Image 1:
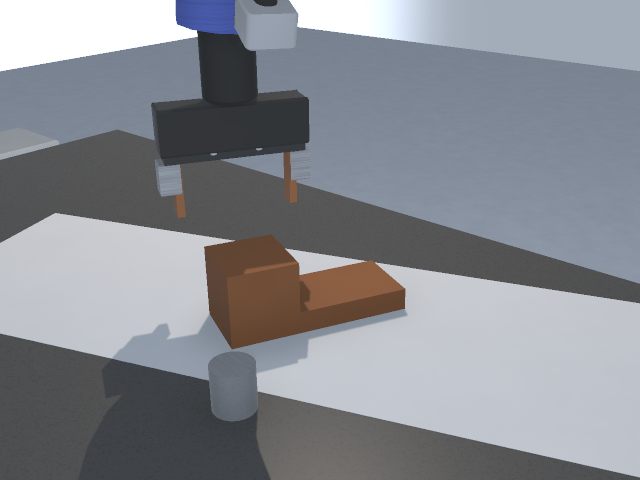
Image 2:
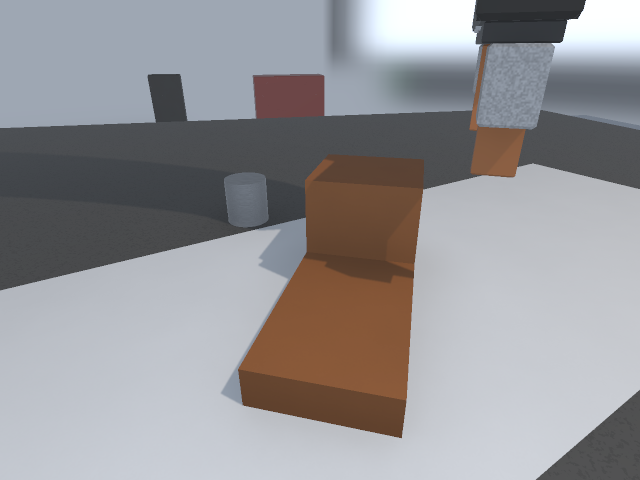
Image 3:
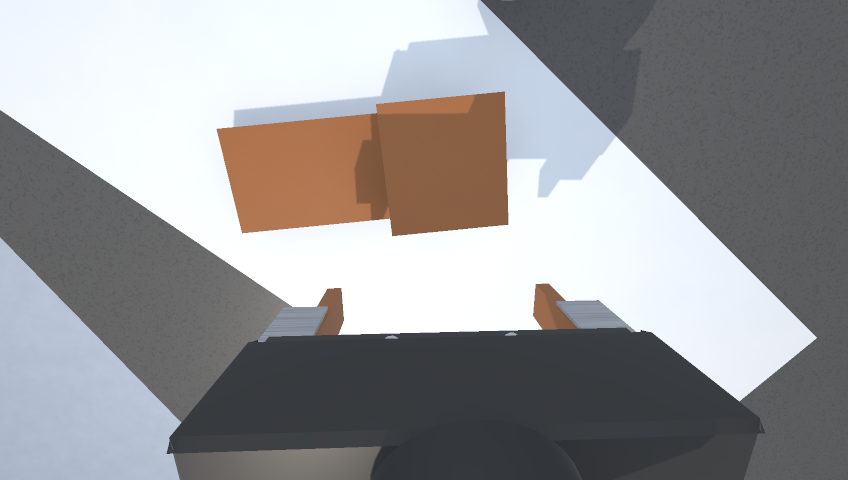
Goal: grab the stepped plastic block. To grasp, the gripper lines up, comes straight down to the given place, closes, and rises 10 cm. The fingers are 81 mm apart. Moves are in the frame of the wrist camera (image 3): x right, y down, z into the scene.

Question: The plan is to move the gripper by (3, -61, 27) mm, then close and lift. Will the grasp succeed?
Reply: Yes.

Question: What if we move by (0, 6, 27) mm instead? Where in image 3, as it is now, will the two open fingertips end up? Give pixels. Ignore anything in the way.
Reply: (355, 306) and (516, 302)

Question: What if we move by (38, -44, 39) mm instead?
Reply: (431, 208) and (580, 205)

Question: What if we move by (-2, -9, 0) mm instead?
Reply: (337, 282) and (528, 278)

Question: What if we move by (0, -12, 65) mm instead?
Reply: (368, 265) and (500, 262)

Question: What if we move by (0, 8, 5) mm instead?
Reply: (345, 320) and (530, 315)

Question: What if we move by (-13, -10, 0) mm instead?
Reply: (311, 279) and (502, 275)

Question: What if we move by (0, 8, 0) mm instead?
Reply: (343, 323) and (533, 318)
